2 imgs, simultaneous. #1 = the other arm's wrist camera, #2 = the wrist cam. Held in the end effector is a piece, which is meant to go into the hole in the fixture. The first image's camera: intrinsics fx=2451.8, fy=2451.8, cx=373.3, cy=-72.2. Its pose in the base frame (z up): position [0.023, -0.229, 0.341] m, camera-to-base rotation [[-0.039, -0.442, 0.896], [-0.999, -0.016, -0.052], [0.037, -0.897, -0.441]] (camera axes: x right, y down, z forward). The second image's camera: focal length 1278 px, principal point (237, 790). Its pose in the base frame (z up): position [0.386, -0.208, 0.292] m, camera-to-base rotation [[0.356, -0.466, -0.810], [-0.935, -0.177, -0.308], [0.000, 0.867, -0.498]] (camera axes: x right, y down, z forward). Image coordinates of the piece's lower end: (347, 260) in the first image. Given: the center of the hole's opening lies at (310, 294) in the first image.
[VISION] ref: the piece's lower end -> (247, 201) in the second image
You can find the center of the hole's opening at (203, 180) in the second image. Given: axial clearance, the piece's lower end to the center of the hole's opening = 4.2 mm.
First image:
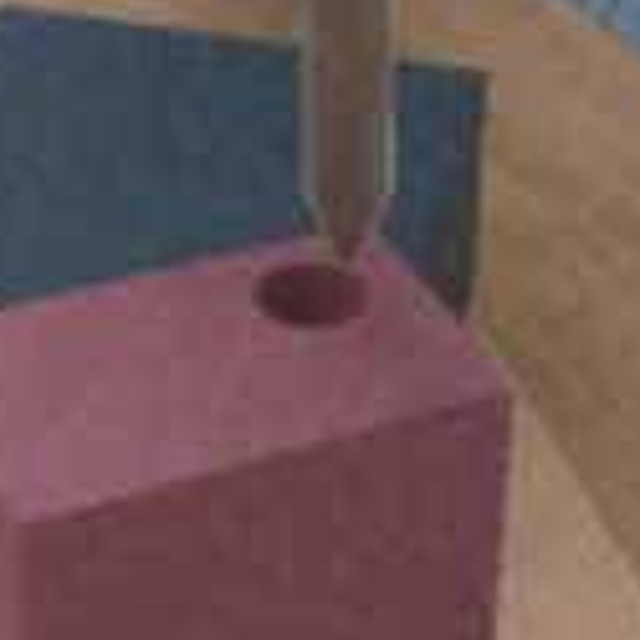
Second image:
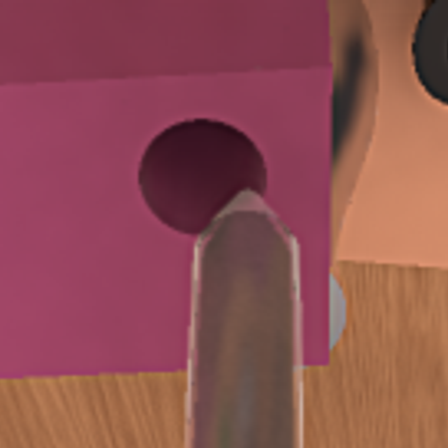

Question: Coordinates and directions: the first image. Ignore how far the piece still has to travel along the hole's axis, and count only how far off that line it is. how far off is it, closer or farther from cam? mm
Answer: farther, 2.2 mm
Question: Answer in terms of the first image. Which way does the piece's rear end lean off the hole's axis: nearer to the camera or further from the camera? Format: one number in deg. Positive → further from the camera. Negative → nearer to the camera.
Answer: 1.9
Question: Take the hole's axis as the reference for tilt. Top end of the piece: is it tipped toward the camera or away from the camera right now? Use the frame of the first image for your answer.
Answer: away
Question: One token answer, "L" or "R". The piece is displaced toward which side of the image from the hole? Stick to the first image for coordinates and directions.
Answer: R
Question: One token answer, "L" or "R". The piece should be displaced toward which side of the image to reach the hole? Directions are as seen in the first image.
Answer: L
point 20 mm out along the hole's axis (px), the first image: (314, 167)
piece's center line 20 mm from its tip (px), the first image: (348, 129)
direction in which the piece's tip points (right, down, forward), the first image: [-0.01, 0.91, 0.41]
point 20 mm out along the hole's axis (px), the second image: (200, 292)
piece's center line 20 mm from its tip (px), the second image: (245, 311)
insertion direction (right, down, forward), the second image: [0.00, -0.87, 0.50]
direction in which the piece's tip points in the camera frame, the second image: [0.01, -0.85, 0.53]
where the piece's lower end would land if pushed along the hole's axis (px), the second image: (247, 179)
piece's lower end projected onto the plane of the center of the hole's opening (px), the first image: (346, 286)
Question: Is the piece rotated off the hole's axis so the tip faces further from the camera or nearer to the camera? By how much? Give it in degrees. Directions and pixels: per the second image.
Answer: 2.4° further
